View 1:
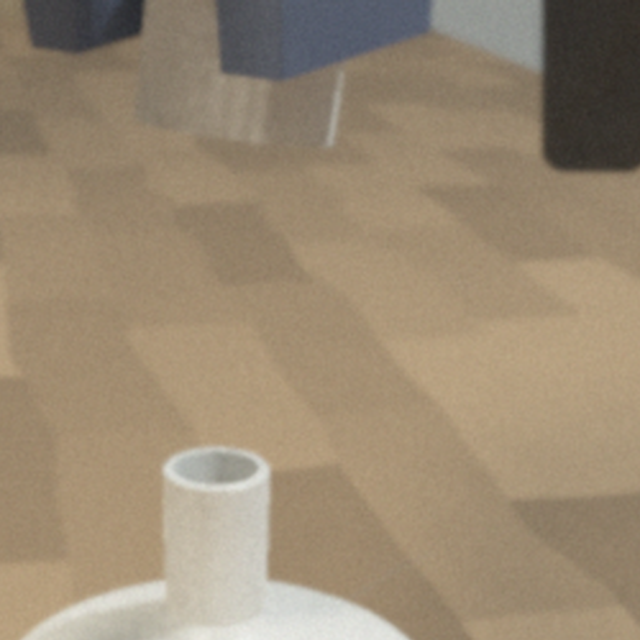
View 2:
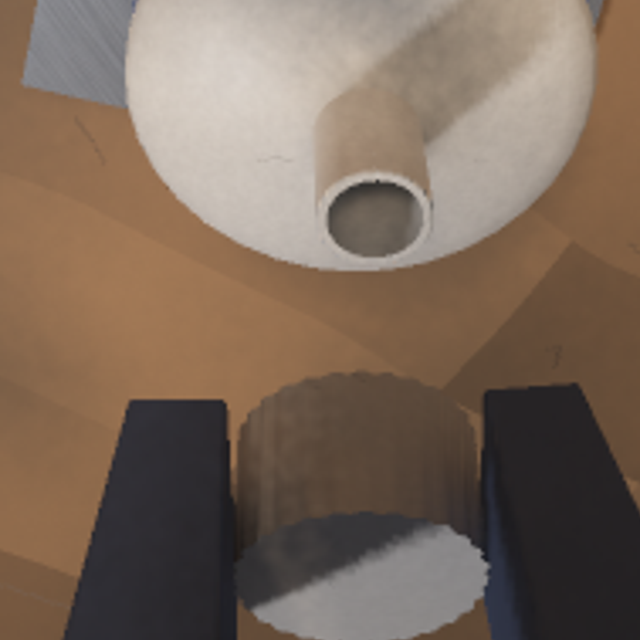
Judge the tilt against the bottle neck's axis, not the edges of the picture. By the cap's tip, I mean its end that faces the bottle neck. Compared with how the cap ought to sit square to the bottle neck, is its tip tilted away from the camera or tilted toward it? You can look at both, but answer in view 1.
Toward it
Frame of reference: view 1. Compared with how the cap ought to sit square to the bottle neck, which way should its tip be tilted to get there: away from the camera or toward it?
Away from the camera
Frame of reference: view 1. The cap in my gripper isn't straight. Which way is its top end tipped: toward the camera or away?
Away from the camera.
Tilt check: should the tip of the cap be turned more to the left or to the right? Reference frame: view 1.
right
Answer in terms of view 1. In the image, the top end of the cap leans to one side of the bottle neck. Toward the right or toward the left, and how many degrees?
Toward the right, 7.2°
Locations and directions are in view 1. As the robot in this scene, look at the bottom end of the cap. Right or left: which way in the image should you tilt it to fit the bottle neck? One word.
right
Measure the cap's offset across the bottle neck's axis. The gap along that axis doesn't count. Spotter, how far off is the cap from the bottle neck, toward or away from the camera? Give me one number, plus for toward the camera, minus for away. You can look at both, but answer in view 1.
+2.6 mm
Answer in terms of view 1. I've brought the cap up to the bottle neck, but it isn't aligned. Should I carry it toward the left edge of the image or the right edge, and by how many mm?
The left edge, 1.3 mm
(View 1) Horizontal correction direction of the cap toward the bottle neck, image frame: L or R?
L
